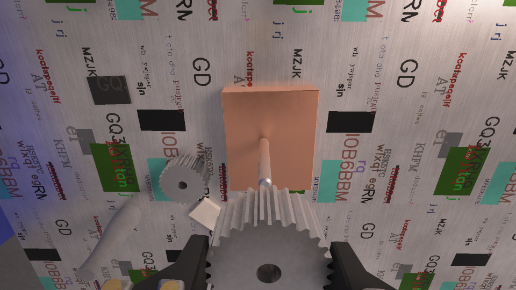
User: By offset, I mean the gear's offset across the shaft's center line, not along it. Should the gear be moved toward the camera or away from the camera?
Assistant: away from the camera
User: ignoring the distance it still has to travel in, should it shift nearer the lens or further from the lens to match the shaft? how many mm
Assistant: further from the lens, 7 mm
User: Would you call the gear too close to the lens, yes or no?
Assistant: Yes
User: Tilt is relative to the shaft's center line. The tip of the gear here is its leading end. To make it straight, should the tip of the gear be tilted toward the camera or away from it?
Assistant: The tip should be tilted 5° toward the camera.
